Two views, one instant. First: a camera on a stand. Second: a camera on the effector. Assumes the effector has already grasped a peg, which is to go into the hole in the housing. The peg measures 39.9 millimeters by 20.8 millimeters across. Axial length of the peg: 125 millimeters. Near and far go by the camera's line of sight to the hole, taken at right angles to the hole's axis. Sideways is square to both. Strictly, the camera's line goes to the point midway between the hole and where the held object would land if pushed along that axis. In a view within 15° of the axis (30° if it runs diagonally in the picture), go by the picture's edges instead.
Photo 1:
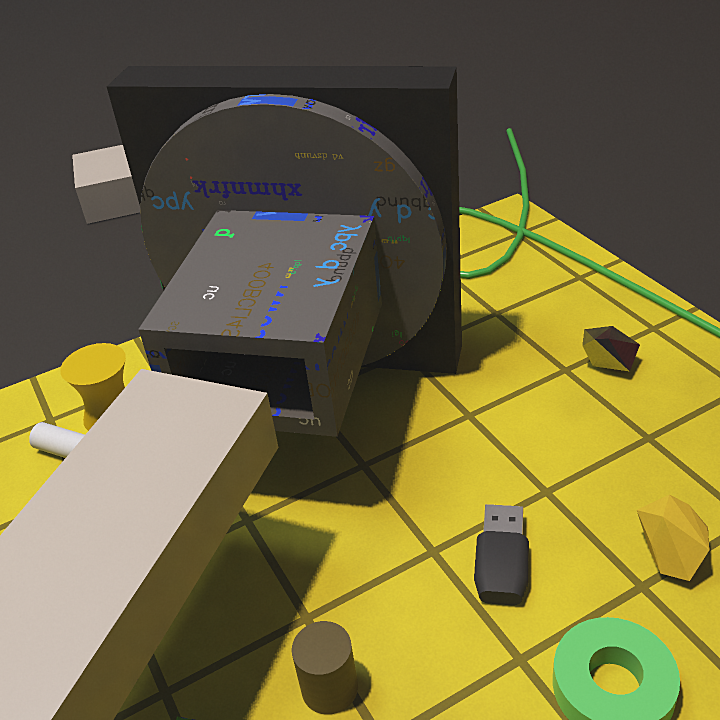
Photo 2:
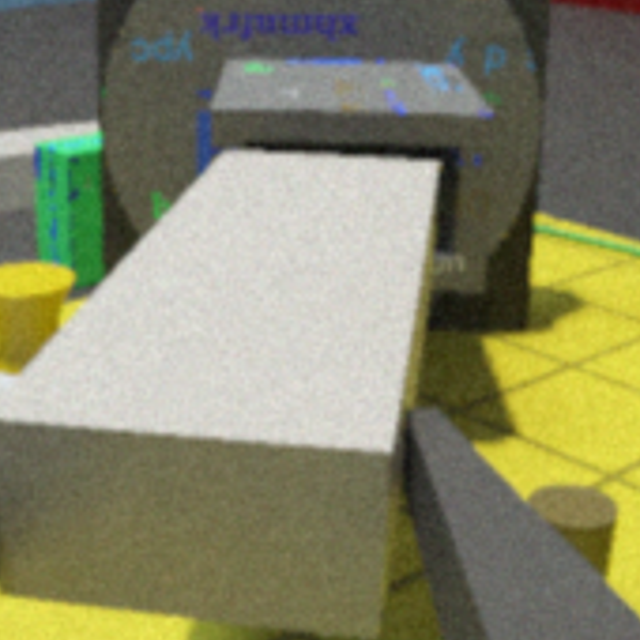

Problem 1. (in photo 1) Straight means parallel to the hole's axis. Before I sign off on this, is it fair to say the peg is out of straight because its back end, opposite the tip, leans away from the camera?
Yes

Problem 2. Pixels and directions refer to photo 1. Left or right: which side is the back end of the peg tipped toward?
Left

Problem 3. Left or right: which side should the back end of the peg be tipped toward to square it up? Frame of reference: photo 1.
Right

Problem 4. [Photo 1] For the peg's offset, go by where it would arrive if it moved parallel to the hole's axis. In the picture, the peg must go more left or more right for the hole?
More right

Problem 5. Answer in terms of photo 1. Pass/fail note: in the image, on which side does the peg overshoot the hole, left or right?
Left
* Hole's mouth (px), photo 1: (239, 384)
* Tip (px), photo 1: (209, 408)
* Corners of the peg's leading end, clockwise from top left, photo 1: (141, 368), (267, 392), (278, 447), (157, 421)
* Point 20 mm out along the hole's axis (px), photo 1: (217, 431)
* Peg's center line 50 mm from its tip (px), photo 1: (113, 542)
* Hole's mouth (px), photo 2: (351, 201)
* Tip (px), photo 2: (329, 210)
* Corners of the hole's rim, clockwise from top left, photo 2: (243, 140), (461, 146), (454, 260), (242, 255)
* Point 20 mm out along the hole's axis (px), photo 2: (355, 228)
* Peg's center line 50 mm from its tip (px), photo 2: (291, 292)
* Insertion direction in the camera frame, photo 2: [0.05, -0.38, 0.92]
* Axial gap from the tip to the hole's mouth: 12.4 mm
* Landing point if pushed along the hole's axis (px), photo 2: (327, 194)
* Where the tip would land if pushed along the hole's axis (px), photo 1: (224, 379)
